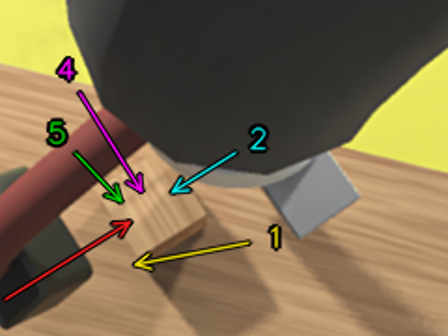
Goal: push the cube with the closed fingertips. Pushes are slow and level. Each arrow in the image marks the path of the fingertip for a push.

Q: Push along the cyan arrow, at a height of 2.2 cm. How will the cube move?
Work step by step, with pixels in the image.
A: The push goes from (235, 152) to (172, 191).
In the image, it goes mostly left.
The center of mass is at (152, 208). Projected to the push's height, it's at (151, 204).
The push's line passes through the center of mass.
Pushing left, through the center of mass, slides it with almost no turn.
Answer: It slides along with almost no turn.
